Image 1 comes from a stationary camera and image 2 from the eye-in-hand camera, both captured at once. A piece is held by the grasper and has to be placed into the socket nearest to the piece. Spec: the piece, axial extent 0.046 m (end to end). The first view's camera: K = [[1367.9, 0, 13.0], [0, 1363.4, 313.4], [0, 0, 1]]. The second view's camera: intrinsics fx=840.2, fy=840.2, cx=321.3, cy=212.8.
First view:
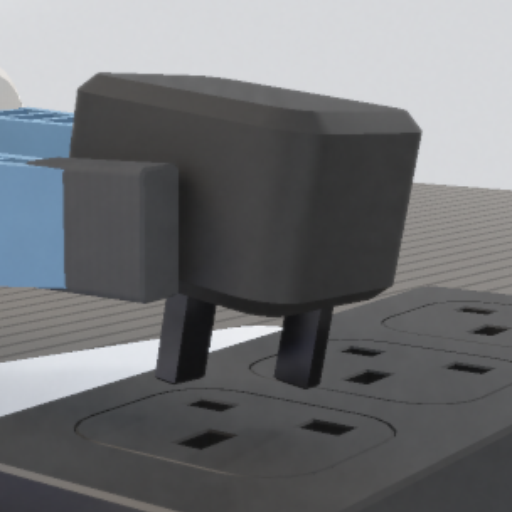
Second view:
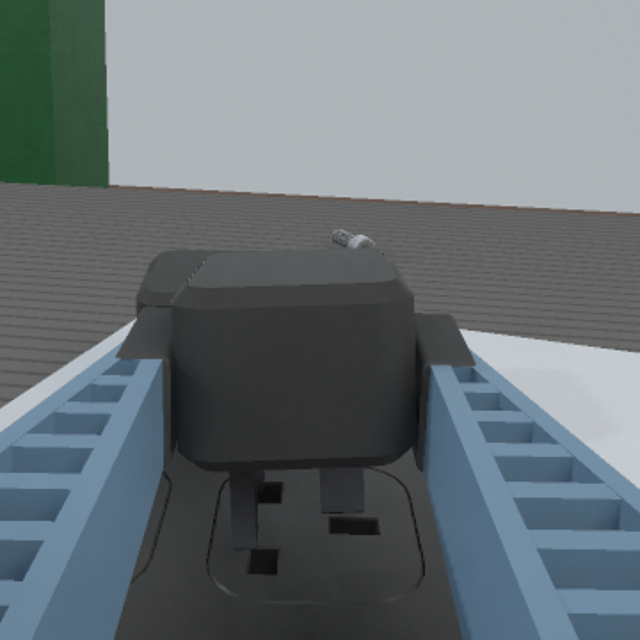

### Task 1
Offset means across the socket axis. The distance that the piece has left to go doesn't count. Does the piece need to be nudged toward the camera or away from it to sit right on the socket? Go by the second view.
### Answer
Away from it

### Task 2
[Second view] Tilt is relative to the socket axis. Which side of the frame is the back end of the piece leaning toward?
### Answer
Left

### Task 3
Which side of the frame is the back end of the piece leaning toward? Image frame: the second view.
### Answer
Left

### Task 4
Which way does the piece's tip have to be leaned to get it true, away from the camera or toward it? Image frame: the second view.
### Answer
Away

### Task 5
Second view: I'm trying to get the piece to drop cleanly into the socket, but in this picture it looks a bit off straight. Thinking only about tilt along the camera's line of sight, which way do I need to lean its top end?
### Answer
Toward the camera

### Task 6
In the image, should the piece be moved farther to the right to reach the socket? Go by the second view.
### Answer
Yes
